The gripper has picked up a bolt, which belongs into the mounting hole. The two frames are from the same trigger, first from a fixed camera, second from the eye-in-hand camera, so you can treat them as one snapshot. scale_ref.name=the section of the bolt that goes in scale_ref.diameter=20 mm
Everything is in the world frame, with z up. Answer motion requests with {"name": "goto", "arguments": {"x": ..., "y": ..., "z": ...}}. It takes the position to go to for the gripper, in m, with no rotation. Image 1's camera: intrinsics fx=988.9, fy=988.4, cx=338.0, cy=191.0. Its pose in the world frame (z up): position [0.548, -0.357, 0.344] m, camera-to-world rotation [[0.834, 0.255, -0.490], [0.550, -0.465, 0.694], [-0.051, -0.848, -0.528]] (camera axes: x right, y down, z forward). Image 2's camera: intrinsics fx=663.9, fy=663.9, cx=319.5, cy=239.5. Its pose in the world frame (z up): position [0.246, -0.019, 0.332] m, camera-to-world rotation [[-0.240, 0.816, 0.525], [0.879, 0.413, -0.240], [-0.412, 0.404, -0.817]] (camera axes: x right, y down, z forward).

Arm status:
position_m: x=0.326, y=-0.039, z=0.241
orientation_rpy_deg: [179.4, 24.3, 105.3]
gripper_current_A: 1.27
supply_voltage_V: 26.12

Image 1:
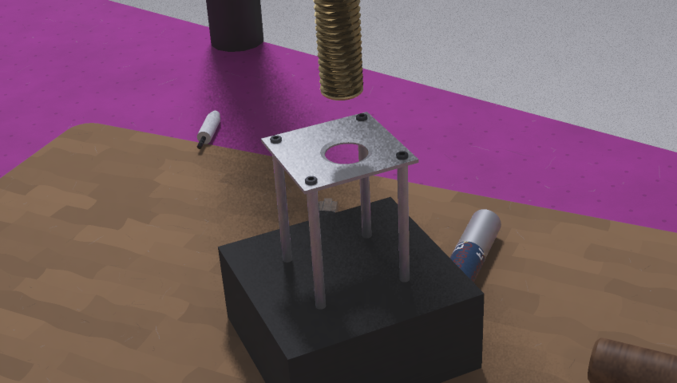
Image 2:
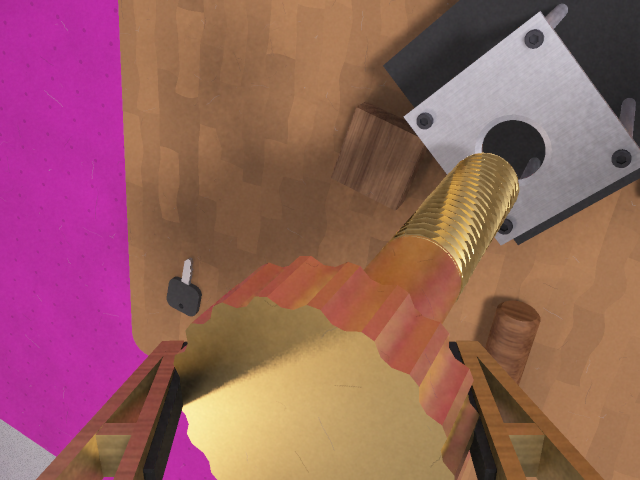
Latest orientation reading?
[179.4, 24.3, 105.3]
